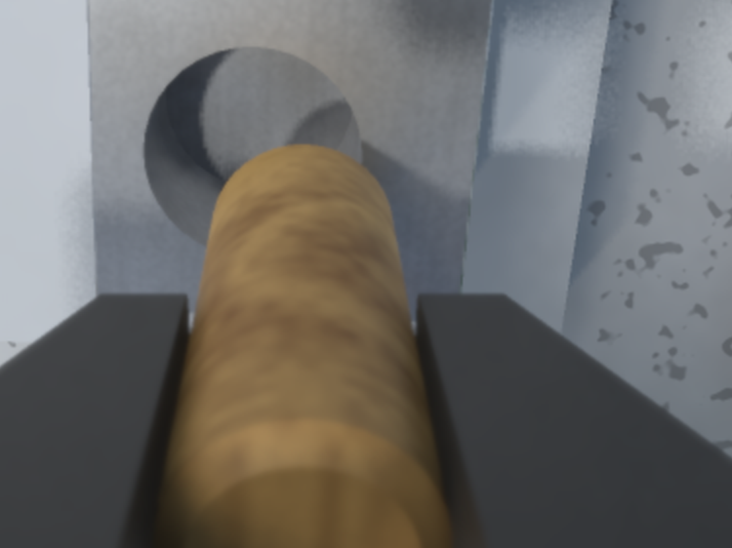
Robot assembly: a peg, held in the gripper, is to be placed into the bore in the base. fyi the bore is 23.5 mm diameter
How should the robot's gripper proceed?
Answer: Shift the peg 5.7 mm to the left and 4.8 mm nearer to the camera. Then slide it straight in.
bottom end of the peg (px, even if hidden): [302, 225]
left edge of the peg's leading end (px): [232, 221]
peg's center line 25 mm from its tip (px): [302, 327]
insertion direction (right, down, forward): [0.00, -0.44, 0.90]
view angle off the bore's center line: 18°
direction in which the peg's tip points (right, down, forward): [0.00, -0.44, 0.90]
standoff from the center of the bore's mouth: 7.4 mm
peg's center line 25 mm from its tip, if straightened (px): [302, 327]
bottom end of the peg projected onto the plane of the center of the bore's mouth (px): [302, 201]
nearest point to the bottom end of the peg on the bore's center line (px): [250, 178]
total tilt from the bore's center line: 0°
